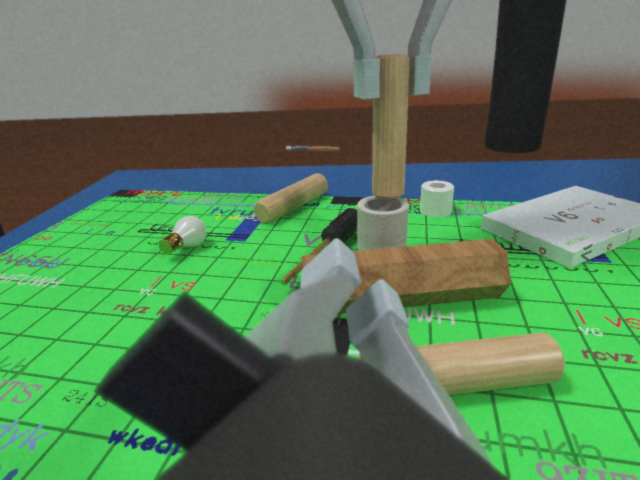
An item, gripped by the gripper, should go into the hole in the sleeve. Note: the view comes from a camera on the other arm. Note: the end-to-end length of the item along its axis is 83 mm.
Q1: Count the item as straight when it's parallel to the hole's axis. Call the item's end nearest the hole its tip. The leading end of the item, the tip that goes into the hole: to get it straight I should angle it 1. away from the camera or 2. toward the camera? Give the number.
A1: 1
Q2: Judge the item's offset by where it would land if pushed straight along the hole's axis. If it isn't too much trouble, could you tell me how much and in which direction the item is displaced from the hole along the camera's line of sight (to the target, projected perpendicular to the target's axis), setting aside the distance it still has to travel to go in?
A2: 8.6 mm away from the camera
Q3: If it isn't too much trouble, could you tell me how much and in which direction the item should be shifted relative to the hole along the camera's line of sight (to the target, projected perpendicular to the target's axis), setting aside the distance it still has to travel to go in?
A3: 8.6 mm toward the camera
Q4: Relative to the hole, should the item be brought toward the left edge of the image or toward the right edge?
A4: It should be brought toward the left edge.
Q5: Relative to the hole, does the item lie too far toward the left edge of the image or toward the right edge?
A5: It lies too far toward the right edge.
